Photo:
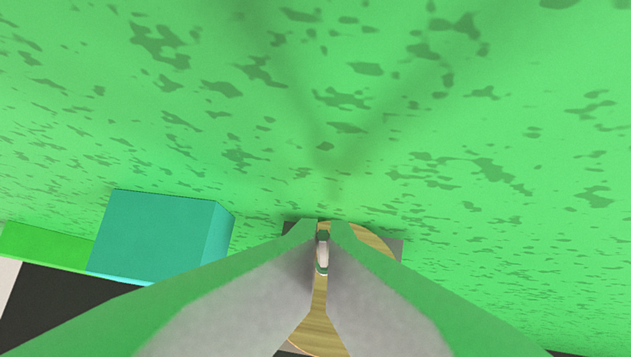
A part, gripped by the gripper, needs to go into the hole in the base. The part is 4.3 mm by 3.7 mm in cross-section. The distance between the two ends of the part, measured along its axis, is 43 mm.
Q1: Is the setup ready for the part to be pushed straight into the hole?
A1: No. Roll the part 6° clockwise, as seen from its tail end. Move the part 2.5 mm toward the top of the picture. Then push it straight in.
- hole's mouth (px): (324,265)
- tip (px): (323,262)
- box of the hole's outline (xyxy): [318, 259, 330, 270]
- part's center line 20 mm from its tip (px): (323,251)
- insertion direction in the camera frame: [0.03, 0.34, 0.94]
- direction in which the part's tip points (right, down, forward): [0.03, 0.35, 0.94]
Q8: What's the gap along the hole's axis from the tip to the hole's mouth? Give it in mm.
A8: Can't tell exactly when looking along the axis: probably 13 to 33 mm. A look from the side would settle it.
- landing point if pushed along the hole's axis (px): (324,271)
